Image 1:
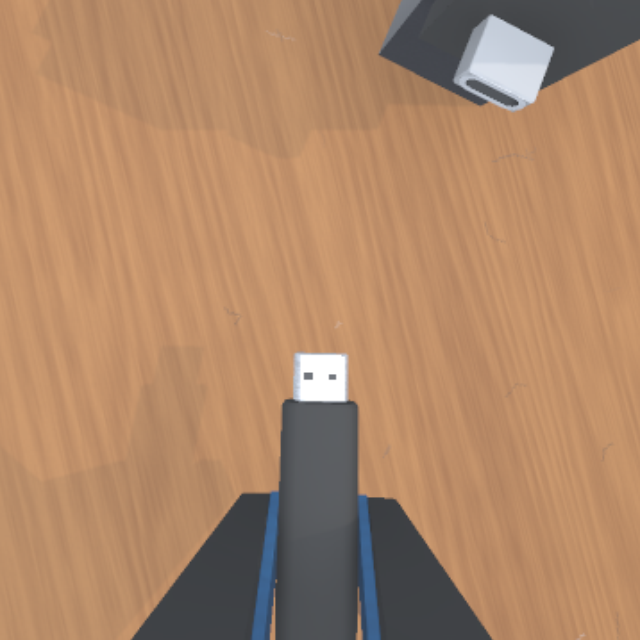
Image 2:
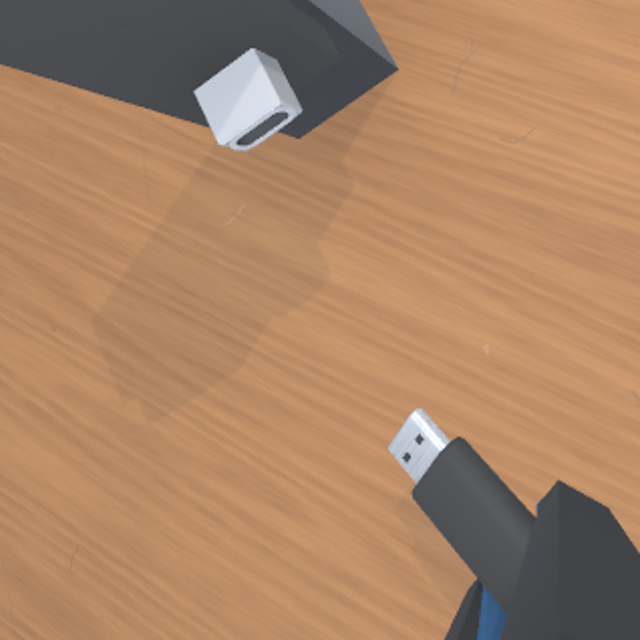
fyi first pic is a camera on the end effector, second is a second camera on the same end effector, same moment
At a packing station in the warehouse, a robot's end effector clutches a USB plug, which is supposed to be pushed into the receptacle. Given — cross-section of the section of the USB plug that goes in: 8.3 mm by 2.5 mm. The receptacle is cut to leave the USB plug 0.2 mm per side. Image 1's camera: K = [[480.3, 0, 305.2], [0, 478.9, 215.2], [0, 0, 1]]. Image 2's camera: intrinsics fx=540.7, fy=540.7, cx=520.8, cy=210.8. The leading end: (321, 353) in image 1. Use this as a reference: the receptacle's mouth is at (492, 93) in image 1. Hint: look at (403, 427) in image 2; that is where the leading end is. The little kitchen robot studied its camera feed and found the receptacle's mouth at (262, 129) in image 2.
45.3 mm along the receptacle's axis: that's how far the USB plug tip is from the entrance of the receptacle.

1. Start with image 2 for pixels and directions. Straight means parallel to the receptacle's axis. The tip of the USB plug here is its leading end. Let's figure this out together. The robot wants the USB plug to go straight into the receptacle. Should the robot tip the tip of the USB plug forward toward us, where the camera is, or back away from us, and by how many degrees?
Forward toward us, 18 degrees.
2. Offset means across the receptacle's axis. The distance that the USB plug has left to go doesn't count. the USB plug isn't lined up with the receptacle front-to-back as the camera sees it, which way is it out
back, away from the camera
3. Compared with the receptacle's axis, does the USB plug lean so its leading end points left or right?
left
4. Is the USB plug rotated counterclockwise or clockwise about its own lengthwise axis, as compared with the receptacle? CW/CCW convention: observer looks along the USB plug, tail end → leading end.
counterclockwise
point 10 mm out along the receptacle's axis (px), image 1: (468, 153)
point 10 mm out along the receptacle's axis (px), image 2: (292, 188)
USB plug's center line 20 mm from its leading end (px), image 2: (501, 541)
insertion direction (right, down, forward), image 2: [-0.50, -0.85, 0.19]
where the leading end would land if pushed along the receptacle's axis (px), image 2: (275, 166)
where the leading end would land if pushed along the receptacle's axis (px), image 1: (425, 95)
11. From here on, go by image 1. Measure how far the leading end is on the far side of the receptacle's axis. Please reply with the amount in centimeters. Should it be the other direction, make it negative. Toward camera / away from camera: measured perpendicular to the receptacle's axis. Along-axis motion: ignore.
0.8
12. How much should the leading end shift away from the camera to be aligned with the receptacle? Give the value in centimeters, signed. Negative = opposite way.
-0.8
